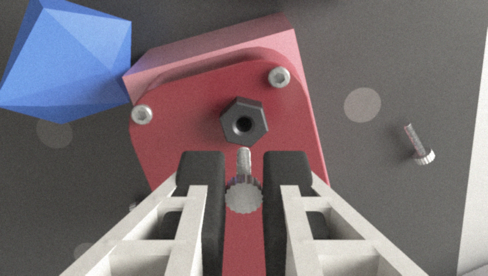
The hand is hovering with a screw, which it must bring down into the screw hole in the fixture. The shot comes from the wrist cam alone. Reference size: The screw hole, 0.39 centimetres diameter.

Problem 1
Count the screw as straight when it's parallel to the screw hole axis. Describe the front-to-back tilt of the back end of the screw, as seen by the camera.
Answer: Leaning away from the camera
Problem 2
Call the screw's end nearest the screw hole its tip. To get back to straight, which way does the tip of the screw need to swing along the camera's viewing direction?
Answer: Away from the camera
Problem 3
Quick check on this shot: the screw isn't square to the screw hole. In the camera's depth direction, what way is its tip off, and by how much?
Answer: Toward the camera, 6°
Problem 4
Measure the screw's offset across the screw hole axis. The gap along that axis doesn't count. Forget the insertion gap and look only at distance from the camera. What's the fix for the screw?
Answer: Move it toward the camera.
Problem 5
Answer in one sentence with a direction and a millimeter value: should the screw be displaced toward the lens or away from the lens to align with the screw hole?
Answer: It should be displaced 3.2 mm toward the lens.
